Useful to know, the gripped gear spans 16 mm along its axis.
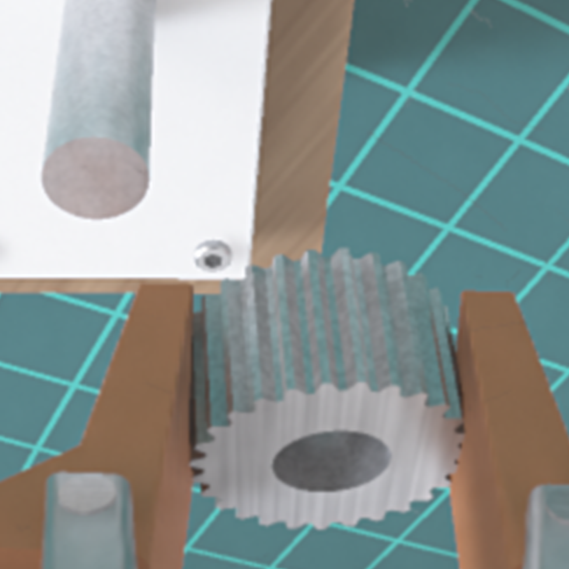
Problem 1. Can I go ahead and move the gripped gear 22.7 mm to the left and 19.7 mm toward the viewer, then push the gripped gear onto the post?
Not yet. Tilt the gripped gear's back end 6.1° toward the viewer, pivoting on its leading end. Then make that move, and guide it straight on.
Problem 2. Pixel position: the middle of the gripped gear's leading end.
(317, 334)
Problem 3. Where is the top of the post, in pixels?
(95, 179)
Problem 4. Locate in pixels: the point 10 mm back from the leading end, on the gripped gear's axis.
(326, 411)
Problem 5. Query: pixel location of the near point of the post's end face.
(90, 136)
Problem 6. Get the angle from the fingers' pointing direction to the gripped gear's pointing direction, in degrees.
22.5°
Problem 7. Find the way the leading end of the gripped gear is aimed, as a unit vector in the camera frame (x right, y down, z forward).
[-0.07, -0.83, 0.56]
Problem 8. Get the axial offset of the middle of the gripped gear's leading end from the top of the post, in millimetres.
3.7 mm
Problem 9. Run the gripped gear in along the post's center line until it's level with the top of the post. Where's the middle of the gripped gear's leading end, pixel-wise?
(315, 310)
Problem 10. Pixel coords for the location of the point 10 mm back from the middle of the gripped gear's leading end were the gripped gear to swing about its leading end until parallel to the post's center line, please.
(324, 405)
